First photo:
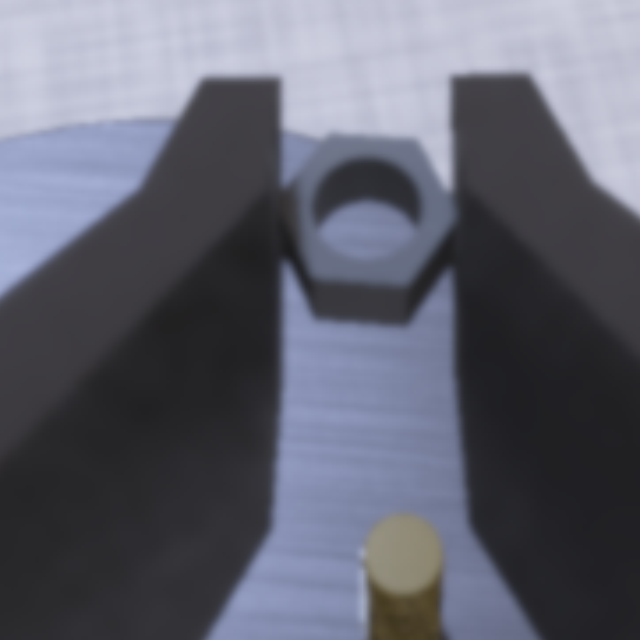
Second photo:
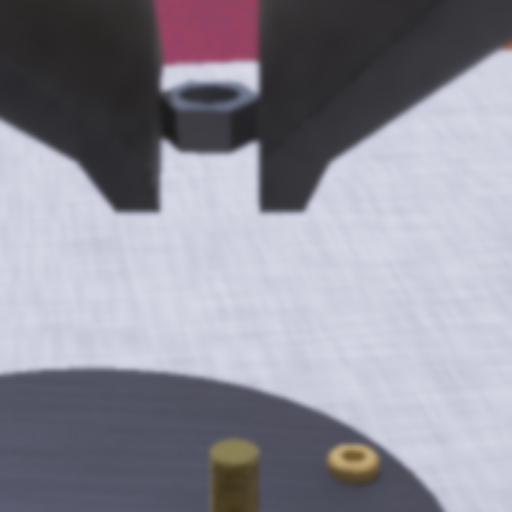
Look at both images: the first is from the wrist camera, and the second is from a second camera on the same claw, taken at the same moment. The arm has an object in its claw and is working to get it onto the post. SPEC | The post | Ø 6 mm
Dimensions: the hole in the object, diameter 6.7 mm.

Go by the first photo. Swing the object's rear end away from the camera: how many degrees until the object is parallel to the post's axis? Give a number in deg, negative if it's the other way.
+1

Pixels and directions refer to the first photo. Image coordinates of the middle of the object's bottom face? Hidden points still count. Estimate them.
[367, 252]

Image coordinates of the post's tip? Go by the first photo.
[403, 552]

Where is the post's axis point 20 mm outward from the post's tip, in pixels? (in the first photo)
[404, 410]

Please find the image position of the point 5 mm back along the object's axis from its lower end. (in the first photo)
[367, 206]

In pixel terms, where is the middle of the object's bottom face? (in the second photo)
[209, 139]

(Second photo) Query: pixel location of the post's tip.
[234, 450]

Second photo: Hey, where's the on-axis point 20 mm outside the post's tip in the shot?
[233, 297]

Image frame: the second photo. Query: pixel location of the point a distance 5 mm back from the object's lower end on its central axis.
[209, 95]

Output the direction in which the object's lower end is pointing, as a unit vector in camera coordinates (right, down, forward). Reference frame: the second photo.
[0.00, 0.89, 0.45]

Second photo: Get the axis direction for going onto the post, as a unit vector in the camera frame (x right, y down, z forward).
[0.00, 0.90, 0.43]

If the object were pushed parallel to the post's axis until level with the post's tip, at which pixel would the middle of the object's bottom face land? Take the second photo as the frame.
[214, 450]

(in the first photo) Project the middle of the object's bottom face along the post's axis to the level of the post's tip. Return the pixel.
[369, 552]

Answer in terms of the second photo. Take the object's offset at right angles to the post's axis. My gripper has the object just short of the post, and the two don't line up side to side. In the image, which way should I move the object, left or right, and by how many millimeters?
Right, 2.4 mm
